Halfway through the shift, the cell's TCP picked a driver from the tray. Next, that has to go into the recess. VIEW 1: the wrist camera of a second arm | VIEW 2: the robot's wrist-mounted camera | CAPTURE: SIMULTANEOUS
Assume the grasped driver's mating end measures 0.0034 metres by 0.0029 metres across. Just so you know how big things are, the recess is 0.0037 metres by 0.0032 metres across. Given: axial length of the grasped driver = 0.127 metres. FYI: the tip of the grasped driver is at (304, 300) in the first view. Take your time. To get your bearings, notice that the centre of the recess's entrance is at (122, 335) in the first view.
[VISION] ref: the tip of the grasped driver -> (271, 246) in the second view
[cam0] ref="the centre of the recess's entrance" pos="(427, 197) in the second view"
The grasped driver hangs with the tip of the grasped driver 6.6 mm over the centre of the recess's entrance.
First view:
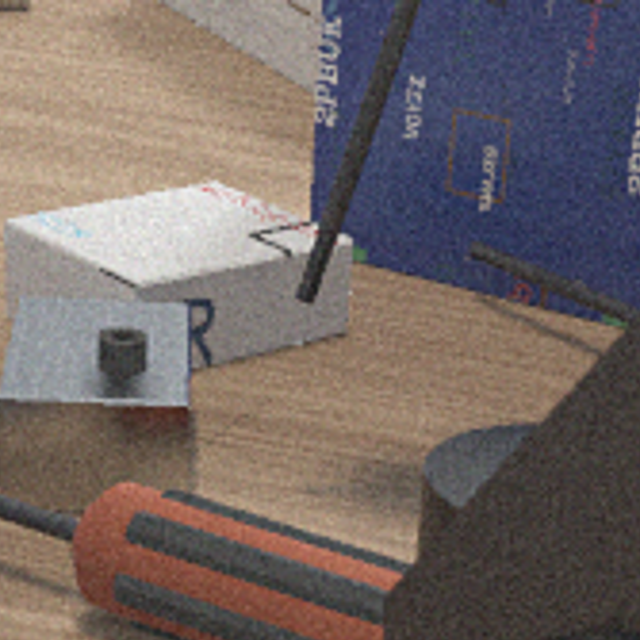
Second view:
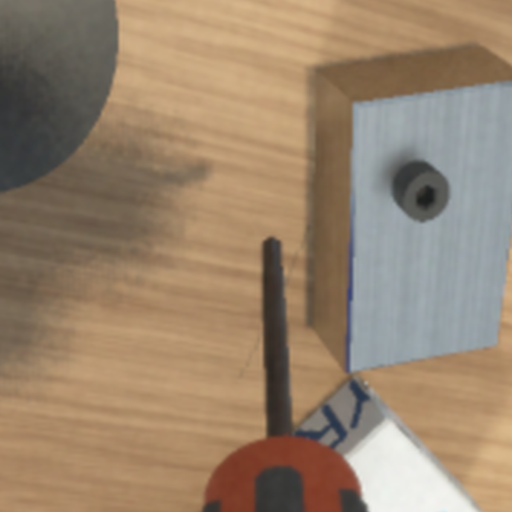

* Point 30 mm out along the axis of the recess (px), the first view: (123, 135)
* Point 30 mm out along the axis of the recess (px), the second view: (509, 275)
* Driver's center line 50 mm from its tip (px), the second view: (279, 430)
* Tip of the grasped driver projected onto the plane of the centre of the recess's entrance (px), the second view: (258, 229)
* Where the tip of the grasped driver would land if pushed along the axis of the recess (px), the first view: (301, 342)
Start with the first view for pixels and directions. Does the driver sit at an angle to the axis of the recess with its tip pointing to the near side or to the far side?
Near side
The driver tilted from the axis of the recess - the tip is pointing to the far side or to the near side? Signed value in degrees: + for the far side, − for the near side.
-2
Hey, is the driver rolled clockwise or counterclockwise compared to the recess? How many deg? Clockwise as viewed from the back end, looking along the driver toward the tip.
Hard to tell from this view: probably between 31° clockwise and 3° counterclockwise. A closer look or another angle would help.
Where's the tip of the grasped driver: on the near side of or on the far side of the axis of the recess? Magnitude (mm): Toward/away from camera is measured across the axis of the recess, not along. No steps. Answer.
Far side, 1.2 mm
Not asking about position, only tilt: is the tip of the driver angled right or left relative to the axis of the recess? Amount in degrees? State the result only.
Left, 16°
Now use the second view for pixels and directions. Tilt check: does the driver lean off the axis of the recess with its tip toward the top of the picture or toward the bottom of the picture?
Up
